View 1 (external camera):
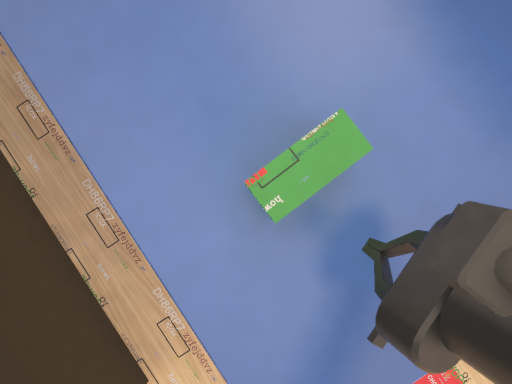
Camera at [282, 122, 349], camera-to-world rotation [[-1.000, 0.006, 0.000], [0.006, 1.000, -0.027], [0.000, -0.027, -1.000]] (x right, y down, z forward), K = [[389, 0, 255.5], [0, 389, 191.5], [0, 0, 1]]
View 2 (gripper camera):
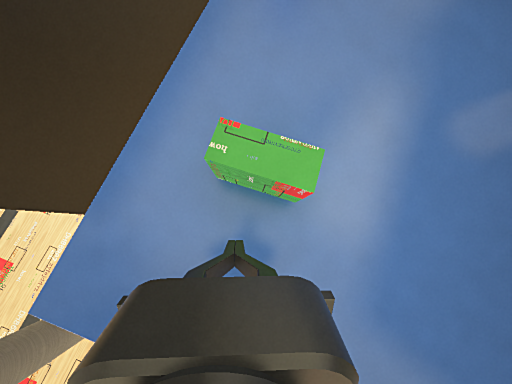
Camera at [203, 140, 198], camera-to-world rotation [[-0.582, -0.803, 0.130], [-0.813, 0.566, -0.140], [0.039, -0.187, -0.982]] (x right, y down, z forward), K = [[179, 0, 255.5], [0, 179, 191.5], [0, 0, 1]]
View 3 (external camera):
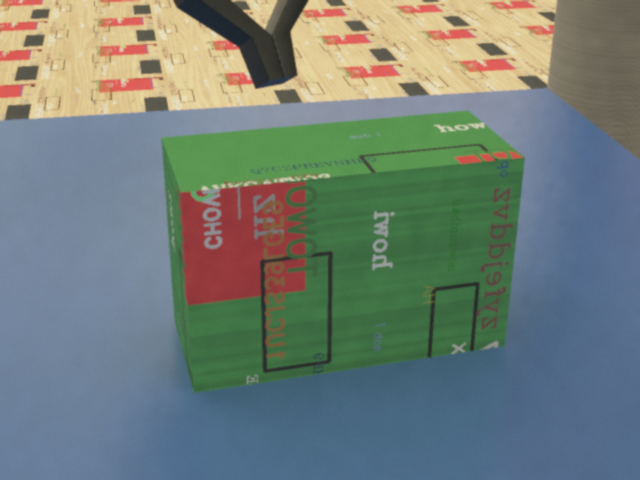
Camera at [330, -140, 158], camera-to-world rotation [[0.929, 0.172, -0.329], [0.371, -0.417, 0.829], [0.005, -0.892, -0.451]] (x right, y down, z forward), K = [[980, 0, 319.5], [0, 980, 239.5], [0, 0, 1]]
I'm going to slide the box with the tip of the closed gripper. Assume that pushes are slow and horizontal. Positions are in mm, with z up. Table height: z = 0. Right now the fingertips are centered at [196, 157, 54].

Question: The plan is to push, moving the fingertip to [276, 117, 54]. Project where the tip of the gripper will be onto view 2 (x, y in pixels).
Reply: [220, 139]

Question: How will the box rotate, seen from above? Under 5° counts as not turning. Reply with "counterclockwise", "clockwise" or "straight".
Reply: clockwise

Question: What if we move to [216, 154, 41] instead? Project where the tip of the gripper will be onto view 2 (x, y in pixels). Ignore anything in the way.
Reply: [225, 223]

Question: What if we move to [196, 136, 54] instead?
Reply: [258, 230]
